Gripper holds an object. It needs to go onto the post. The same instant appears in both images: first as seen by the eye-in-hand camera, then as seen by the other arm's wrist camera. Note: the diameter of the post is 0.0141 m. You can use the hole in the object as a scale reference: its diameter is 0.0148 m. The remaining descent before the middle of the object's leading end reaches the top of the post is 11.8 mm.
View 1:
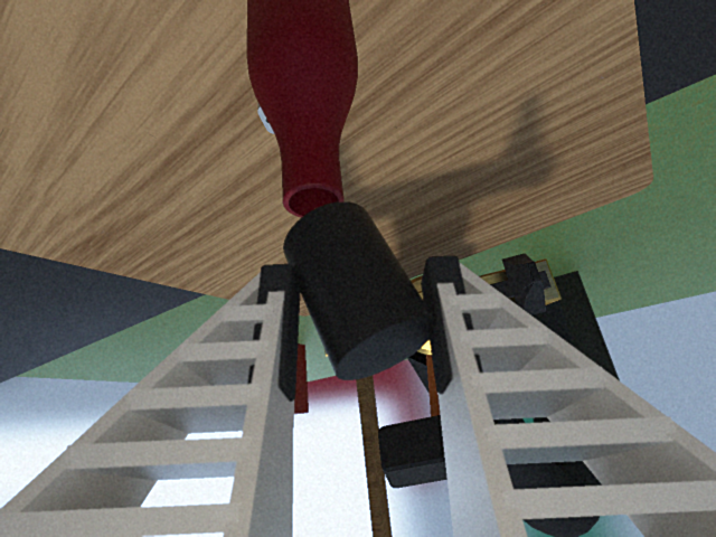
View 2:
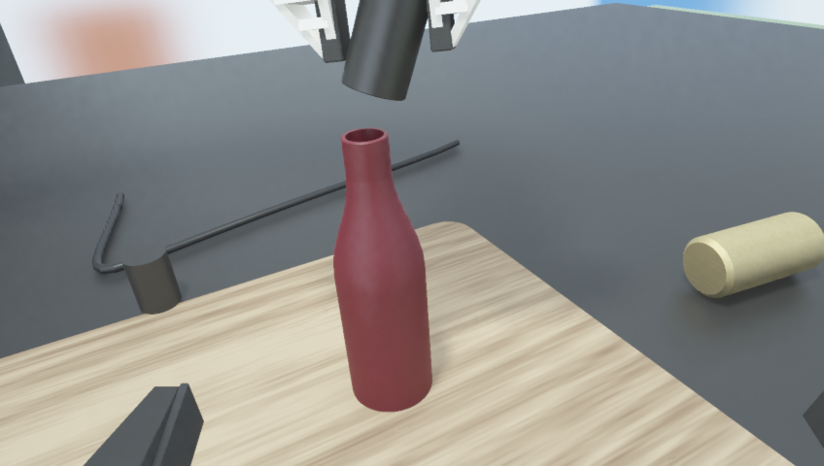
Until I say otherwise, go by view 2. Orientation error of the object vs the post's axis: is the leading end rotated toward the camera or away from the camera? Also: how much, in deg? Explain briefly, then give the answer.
If it were straight, the object would be seen about 76° from end-on
It's seen about 80° from end-on
Its back end leans 80 - 76 = 4° away from the camera, so its leading end points toward the camera
Final answer: 4° toward
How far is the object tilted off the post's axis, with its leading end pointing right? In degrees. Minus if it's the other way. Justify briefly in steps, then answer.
Leading end at (373, 90)
20 mm back along its center line: (391, 18)
If it were straight, that would be at (366, 16)
The difference has a component of 25.4 px right
At about 3.67 px/mm, that's 25.4 / 3.67 = 6.9 mm
Its back end leans asin(6.9 / 20) = 20° that way, so its leading end points left
Final answer: -20
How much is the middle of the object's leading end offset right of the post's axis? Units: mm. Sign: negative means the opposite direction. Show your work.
Leading end at (373, 90), post at (364, 135)
Gap along the axis ≈ 11.8 mm
Pushed straight on, it lands at (377, 129)
Its miss has a component of 13.5 px right
Scale that way ≈ 3.38 px/mm
Offset = 13.5 / 3.38 = 4.0 mm
Final answer: 4.0
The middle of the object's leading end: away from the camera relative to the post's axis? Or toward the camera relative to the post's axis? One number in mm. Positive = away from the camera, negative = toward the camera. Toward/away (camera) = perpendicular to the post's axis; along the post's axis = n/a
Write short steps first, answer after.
View 2: leading end at (373, 90), post at (364, 135)
View 1: leading end at (327, 236), post at (313, 203)
Let g be the gap along the axis, d the offset away from view 2's camera, and s the offset to the right in view 2
s ≈ 4.0 mm
In view 2 it looks 12.4 mm out along the axis: 0.95 g + 0.32 d = 12.4
In view 1 it looks 6.9 mm out along the axis: 0.83 g - 0.53 d - 0.2 s = 6.9
Solving: g = 11.7 mm, d = 3.9 mm
Final answer: 3.9
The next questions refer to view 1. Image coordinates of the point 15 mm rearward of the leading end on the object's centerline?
(357, 293)
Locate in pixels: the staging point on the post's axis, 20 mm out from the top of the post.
(319, 283)
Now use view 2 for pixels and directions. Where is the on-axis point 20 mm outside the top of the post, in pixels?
(356, 65)
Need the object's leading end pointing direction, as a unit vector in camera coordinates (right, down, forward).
[-0.28, 0.88, 0.38]
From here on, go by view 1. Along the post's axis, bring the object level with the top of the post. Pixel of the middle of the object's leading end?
(323, 189)
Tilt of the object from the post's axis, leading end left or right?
left
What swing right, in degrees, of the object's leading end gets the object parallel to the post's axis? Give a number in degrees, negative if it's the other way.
18
